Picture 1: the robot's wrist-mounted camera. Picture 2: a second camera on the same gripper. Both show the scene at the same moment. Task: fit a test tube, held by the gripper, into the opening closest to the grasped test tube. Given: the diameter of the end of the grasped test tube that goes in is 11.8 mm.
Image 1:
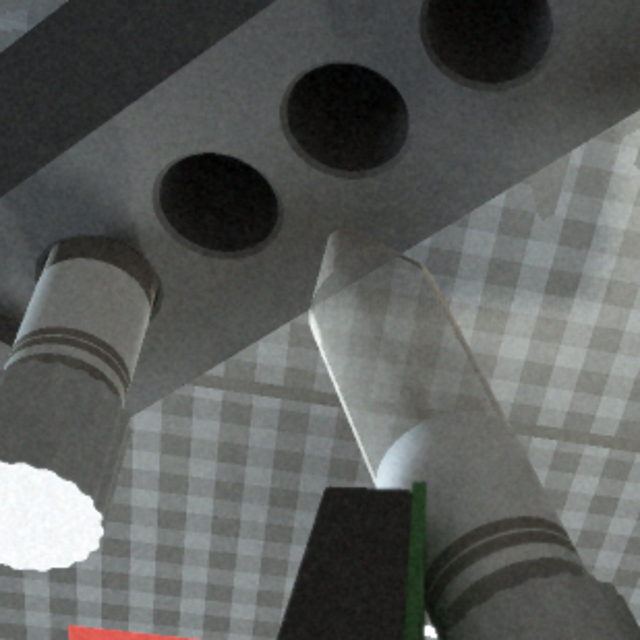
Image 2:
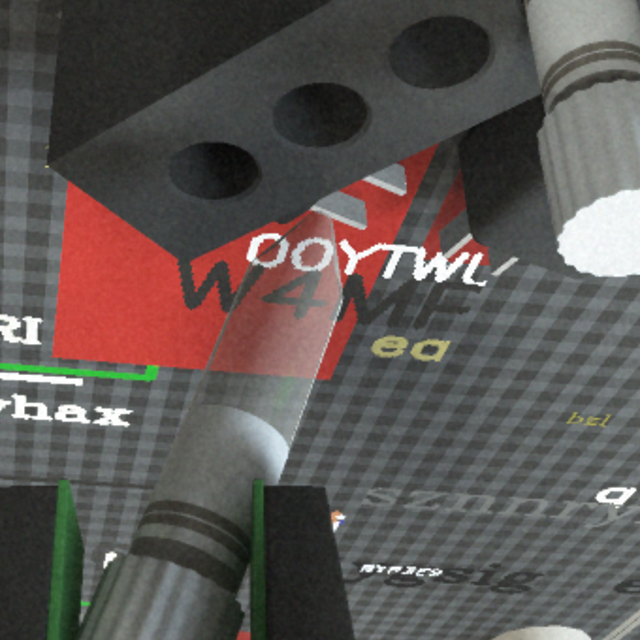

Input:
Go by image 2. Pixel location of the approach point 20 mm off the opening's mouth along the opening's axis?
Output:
(327,241)

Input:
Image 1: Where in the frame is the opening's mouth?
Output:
(347,121)

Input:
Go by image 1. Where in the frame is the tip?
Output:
(343,240)

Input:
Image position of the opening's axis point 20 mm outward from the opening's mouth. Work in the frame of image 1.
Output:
(331,234)

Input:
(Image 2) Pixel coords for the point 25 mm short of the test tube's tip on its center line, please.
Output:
(255,385)

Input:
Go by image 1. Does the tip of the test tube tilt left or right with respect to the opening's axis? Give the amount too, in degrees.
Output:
19 degrees left

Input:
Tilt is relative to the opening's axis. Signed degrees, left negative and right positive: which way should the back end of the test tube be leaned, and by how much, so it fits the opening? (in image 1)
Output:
-19°

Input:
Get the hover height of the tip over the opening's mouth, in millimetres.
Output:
18.1

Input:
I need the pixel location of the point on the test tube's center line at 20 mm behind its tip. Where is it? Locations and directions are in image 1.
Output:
(405,374)

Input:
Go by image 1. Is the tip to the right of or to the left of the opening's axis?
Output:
Right

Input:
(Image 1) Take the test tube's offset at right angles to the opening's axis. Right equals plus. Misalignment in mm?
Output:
1.2 mm

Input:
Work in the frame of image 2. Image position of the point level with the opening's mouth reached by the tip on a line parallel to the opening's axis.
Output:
(314,108)

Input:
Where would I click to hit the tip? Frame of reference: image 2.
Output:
(320,219)

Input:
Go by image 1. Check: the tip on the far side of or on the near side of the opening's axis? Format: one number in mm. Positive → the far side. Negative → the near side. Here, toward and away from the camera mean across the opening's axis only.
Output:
1.8

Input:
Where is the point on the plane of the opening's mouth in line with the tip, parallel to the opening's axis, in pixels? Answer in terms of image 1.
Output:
(357,139)

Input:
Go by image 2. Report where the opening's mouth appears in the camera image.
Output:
(319,119)

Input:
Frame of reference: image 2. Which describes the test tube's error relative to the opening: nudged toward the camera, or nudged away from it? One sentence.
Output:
It's nudged toward the camera.

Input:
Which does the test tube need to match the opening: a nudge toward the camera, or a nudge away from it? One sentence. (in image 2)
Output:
It needs a nudge away from the camera.

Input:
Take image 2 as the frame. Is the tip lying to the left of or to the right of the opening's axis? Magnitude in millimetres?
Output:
0.7 mm left
